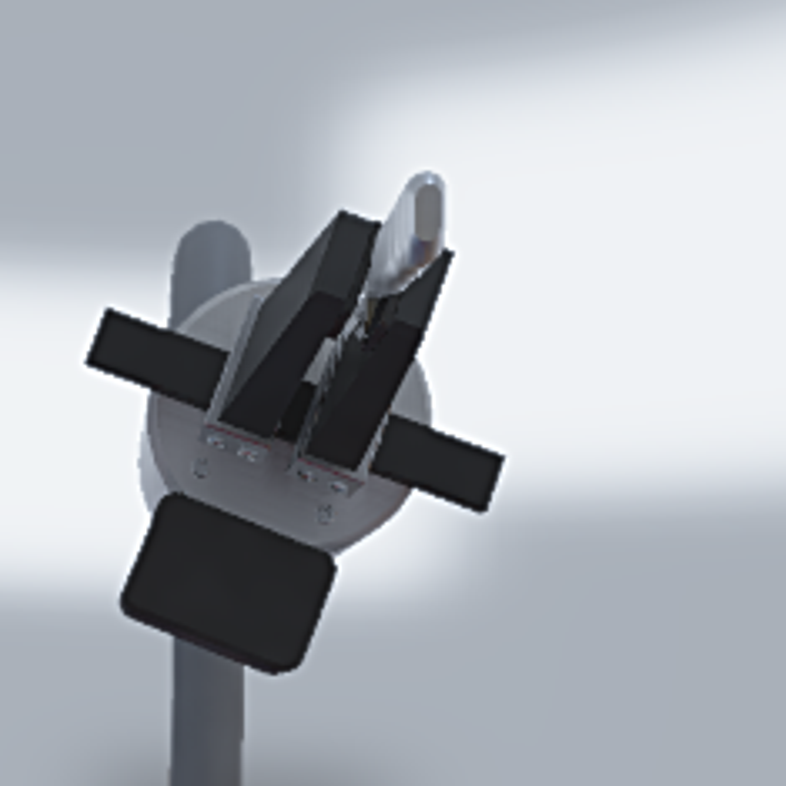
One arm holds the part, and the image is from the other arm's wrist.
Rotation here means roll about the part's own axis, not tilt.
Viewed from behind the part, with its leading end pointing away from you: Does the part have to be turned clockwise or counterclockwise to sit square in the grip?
counterclockwise

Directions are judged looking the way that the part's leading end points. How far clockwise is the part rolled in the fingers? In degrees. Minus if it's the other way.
+21
